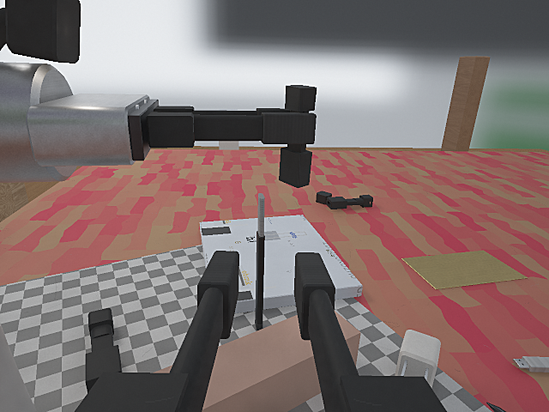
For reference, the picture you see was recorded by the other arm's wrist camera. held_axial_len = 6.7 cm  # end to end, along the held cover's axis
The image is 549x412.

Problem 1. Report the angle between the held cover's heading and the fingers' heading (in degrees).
91

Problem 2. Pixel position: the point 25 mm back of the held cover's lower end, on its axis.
(296, 149)

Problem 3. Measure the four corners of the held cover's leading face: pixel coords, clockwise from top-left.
(278, 180), (290, 177), (309, 184), (297, 188)

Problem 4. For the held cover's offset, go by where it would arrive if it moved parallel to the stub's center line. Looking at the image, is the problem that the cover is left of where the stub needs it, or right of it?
It's right of it.

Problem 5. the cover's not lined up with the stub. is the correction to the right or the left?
to the left

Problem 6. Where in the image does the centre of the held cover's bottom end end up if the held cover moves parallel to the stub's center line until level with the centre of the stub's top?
(293, 187)

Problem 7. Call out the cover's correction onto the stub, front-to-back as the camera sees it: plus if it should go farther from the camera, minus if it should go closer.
-20 mm

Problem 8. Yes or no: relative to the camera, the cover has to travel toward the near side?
Yes

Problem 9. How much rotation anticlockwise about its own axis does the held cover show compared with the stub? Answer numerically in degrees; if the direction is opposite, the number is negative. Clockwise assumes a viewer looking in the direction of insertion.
+32

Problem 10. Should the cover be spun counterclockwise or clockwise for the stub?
Clockwise

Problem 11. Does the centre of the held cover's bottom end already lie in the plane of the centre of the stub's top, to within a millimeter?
No

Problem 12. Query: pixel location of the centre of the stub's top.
(261, 195)

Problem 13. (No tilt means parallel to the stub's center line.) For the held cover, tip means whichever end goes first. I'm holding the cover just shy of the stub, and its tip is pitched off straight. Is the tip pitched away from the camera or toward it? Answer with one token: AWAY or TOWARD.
AWAY

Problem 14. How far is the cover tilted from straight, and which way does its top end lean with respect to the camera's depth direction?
3 degrees, top end toward the camera

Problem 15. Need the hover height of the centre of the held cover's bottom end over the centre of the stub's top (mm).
4

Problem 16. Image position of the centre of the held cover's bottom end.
(293, 182)

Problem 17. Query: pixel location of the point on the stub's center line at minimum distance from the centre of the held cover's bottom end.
(261, 190)

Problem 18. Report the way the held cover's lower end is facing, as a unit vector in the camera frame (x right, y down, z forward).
[-0.05, 0.91, 0.41]

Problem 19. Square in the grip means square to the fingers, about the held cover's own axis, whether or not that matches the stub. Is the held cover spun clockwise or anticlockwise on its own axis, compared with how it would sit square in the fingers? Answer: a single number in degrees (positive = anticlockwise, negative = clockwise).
+32

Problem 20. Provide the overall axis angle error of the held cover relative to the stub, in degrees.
3
